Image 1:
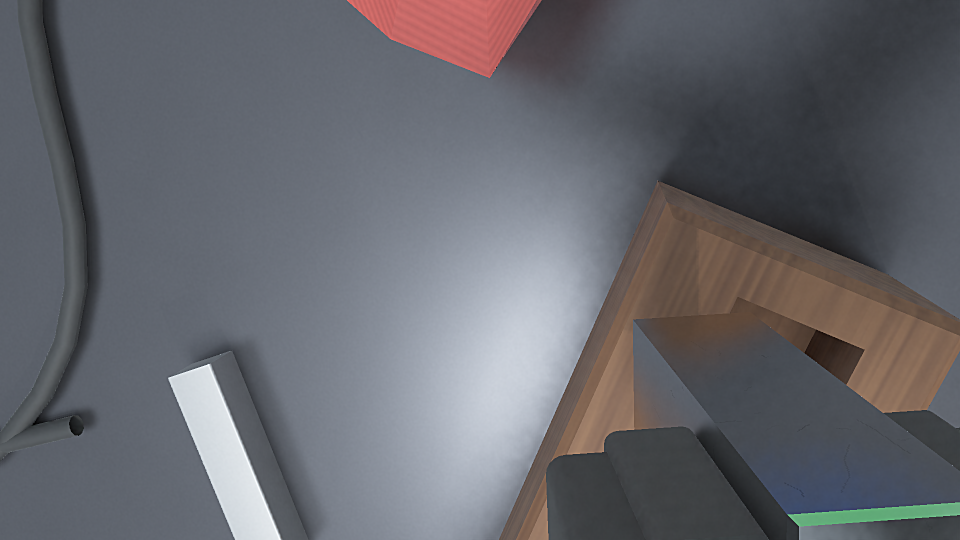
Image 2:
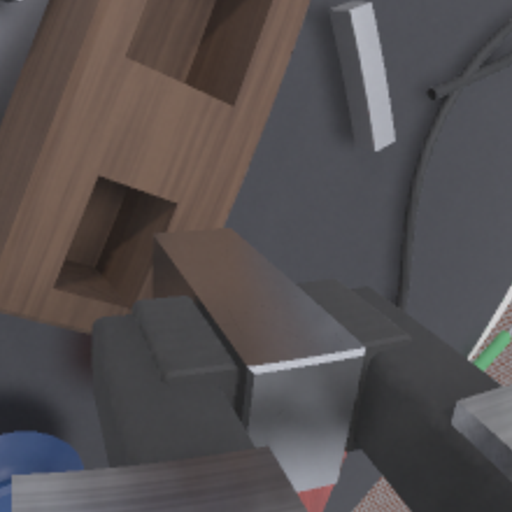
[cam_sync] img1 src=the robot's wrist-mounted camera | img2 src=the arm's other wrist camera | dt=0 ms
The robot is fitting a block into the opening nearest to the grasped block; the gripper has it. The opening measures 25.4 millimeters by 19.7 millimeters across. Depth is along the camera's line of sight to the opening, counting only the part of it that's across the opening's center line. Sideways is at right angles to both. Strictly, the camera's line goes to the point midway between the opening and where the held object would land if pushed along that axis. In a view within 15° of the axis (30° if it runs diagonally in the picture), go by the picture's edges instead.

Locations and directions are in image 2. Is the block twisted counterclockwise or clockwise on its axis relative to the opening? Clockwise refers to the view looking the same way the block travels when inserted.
counterclockwise

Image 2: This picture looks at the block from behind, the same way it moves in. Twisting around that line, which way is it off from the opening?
Counterclockwise.

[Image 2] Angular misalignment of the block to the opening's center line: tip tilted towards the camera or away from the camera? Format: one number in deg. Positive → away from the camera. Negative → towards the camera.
11

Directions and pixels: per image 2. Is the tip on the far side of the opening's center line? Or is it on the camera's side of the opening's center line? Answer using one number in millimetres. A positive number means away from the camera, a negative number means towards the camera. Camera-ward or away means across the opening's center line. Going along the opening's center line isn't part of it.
11.7

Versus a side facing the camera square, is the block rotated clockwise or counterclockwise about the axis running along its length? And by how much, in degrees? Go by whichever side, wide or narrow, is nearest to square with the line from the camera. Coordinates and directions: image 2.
clockwise, 34 degrees
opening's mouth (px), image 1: (762, 398)
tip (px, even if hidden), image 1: (690, 389)
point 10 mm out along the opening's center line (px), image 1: (774, 421)
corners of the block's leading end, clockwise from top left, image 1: (636, 322), (743, 315), (741, 454), (638, 461)
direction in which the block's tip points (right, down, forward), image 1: [-0.04, -0.22, 0.98]
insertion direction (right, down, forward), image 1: [0.17, -0.18, 0.97]
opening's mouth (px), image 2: (116, 245)
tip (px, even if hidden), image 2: (190, 281)
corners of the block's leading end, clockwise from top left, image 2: (155, 235), (226, 230), (222, 322), (154, 329)
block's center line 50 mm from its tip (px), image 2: (289, 419)
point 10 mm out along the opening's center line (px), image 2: (134, 263)
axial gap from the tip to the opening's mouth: 11.8 mm
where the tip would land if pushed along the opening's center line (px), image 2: (165, 260)
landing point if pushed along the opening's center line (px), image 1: (684, 365)
